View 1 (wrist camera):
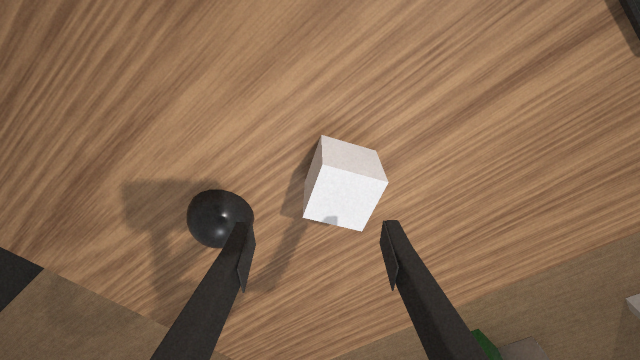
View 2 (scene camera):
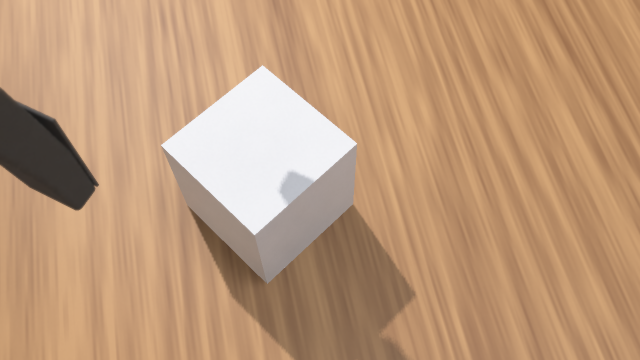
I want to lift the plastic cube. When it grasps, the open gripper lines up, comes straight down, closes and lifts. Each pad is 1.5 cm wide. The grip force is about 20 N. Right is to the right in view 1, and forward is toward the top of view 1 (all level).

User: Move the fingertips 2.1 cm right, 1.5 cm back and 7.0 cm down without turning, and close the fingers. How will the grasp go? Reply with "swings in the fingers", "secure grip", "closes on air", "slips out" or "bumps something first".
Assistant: secure grip

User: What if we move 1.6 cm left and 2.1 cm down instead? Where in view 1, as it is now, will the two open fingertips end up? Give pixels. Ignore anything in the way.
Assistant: [233, 206] and [345, 205]

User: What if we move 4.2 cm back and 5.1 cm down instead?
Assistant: [273, 226] and [360, 225]
